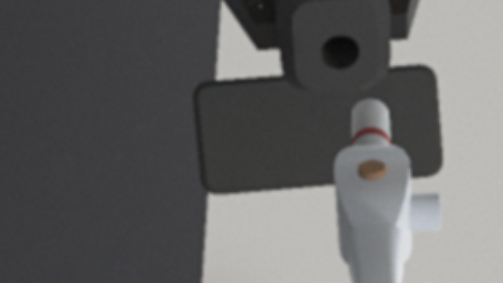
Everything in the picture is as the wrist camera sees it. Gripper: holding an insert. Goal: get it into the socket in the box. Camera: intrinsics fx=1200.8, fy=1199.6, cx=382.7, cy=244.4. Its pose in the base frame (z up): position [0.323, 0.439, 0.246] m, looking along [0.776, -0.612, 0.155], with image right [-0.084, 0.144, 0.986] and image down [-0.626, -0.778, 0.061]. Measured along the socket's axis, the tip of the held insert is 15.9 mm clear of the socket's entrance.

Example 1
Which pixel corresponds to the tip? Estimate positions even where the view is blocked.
[369, 115]

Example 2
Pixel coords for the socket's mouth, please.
[340, 52]

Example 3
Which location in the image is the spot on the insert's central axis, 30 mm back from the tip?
[375, 250]

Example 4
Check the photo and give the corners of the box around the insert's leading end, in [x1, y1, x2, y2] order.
[351, 98, 388, 131]

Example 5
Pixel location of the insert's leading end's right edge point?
[388, 112]

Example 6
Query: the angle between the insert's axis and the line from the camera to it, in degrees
27°

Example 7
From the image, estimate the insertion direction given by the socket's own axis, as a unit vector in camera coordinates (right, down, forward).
[-0.11, -0.63, 0.77]

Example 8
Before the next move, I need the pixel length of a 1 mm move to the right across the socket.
7.6

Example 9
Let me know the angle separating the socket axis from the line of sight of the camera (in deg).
30°

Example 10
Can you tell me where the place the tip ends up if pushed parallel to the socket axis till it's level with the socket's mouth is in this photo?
[357, 49]

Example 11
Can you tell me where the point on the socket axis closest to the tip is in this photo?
[351, 118]

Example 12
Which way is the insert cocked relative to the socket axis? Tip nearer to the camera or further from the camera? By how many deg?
further, 7°

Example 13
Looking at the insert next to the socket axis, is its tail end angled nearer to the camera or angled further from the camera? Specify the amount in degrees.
nearer, 7°

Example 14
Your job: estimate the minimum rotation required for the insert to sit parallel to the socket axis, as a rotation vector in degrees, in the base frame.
[0, 6, 5]

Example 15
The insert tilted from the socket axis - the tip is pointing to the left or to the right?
right

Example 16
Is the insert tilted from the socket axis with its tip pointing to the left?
no

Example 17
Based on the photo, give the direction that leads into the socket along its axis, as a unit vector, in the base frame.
[1.00, 0.00, -0.03]

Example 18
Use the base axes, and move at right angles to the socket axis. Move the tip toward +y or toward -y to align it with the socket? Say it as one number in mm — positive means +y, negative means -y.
-0.6

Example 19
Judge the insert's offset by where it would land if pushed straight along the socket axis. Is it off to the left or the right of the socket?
right

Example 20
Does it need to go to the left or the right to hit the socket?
left

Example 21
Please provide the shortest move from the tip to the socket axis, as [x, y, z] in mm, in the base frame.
[-0.1, -0.6, -2.2]
